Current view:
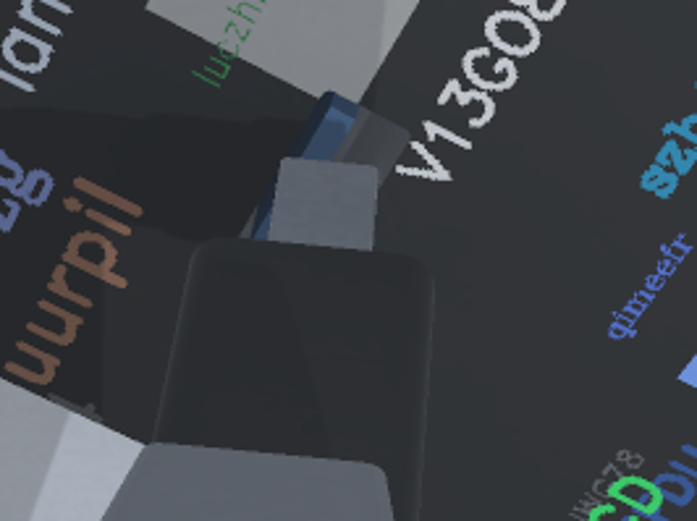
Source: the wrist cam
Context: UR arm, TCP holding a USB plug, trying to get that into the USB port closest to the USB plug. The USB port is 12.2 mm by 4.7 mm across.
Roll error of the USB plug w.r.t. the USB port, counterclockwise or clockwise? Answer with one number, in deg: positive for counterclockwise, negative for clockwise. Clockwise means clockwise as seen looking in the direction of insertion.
23.3

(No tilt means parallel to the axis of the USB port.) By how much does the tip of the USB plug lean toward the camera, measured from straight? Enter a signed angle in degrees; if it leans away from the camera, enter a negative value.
-7.4°

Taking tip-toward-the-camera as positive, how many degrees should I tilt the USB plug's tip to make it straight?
7.4 degrees

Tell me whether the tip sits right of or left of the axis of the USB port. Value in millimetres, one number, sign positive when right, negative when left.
1

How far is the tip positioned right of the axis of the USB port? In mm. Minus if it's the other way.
1

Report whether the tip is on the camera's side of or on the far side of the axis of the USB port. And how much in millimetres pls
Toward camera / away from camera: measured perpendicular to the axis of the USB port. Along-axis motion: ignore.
Camera's side, 1 mm

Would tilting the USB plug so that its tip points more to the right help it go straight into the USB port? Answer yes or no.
yes

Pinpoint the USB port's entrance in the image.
(314, 203)

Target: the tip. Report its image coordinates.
(322, 275)

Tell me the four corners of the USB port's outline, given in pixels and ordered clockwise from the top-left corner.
(326, 87), (413, 133), (303, 309), (220, 268)

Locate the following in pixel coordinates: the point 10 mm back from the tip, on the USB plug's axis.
(306, 389)

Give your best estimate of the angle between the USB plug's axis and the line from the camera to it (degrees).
29.8°

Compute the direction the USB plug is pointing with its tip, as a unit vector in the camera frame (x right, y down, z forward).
[0.04, -0.68, 0.73]

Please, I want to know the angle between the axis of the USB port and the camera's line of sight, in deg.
35.7°

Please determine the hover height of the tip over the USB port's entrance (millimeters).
7 mm

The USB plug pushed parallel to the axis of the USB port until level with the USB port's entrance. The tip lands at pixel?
(342, 185)
